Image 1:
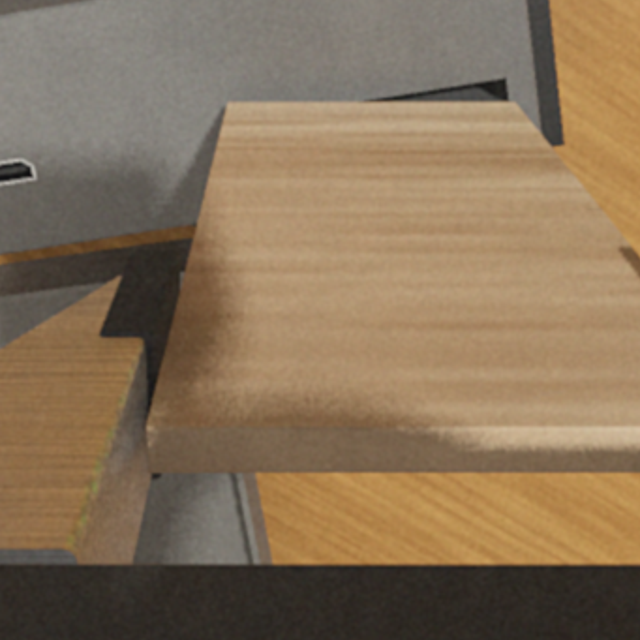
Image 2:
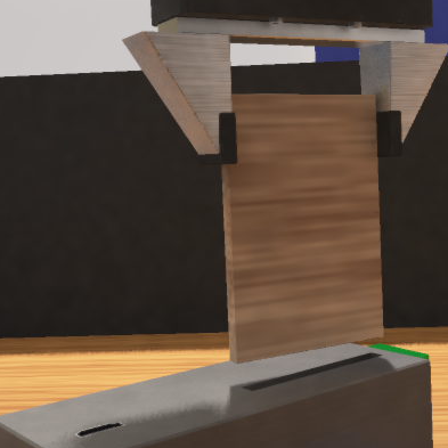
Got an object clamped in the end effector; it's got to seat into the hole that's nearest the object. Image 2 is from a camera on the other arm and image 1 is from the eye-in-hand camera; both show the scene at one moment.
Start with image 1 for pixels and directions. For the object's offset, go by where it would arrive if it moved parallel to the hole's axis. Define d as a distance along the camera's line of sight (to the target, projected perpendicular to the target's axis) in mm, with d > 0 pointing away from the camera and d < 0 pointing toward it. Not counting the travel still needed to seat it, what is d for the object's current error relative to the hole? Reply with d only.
-3
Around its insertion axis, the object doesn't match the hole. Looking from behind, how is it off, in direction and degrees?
Clockwise by 10°
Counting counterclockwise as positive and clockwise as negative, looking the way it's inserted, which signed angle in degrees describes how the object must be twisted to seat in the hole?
10°
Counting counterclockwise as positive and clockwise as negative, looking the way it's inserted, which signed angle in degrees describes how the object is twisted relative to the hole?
-10°
